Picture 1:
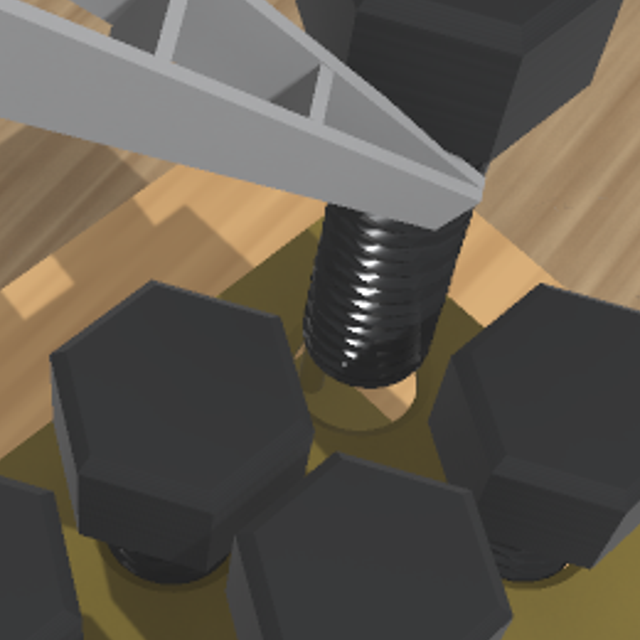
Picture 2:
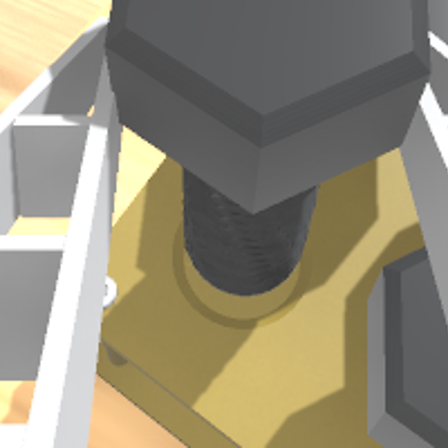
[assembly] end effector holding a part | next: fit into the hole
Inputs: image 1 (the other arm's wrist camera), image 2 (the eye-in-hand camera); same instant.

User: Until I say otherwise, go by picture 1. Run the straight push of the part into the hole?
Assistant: Yes. It's lined up and straight, so push it straight in.
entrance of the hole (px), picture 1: (356, 369)
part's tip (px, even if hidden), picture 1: (365, 336)
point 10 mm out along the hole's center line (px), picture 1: (365, 334)
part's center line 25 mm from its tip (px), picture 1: (391, 236)
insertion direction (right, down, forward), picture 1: [-0.07, 0.41, 0.91]
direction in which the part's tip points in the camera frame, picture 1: [-0.07, 0.41, 0.91]
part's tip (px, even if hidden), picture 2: (244, 237)
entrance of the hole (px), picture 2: (242, 254)
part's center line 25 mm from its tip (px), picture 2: (249, 180)
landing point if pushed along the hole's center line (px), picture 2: (242, 254)
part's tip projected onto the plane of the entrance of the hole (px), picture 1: (356, 369)
